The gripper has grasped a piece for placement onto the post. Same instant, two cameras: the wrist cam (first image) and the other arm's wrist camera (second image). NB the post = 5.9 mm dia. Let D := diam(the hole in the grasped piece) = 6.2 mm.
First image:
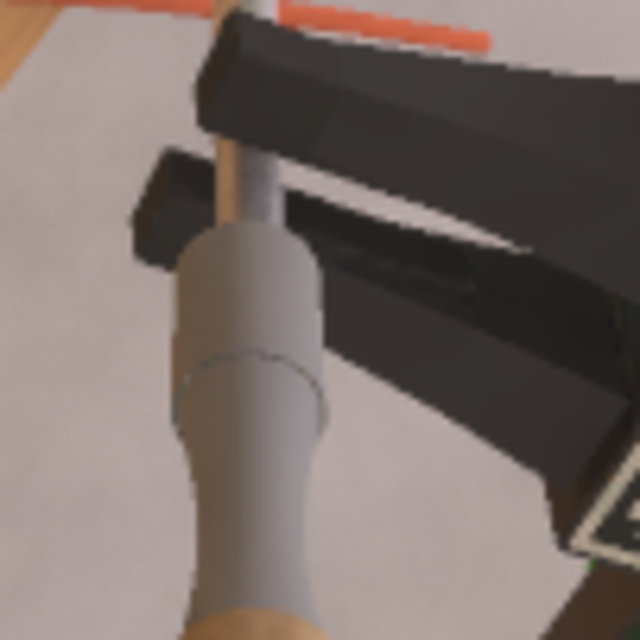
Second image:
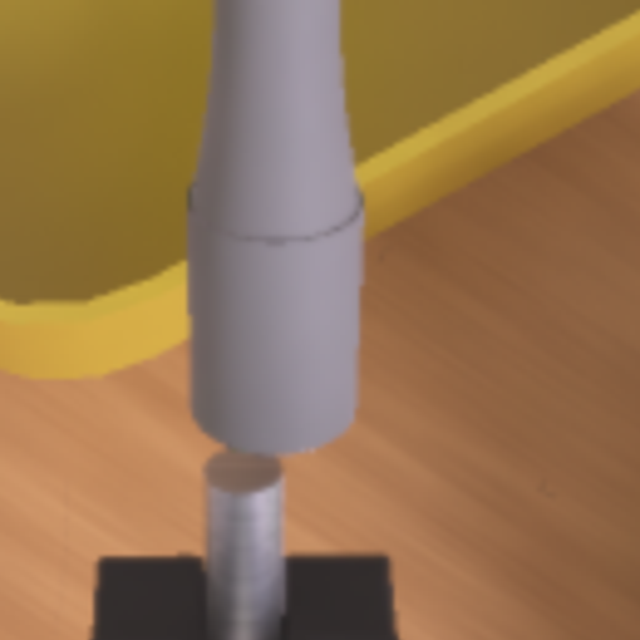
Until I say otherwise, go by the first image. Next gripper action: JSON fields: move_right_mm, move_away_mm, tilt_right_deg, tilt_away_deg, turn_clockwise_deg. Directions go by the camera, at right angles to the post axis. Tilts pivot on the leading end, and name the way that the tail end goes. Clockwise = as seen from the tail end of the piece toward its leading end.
{"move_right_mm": 0.3, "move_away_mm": 2.6, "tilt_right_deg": 0, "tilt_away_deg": 1, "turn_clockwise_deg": 0}

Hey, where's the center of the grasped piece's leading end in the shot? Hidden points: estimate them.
(246, 280)

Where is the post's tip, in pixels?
(250, 273)

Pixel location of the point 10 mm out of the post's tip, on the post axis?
(252, 347)

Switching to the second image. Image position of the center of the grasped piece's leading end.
(273, 409)

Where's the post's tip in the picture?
(242, 470)

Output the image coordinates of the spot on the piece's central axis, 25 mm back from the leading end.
(276, 94)

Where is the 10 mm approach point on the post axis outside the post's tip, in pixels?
(241, 357)

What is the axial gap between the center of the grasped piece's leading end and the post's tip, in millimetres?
4.5 mm

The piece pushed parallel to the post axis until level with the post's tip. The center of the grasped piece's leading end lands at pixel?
(273, 459)

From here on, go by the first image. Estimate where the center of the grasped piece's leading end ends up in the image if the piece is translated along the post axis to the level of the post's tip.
(246, 247)
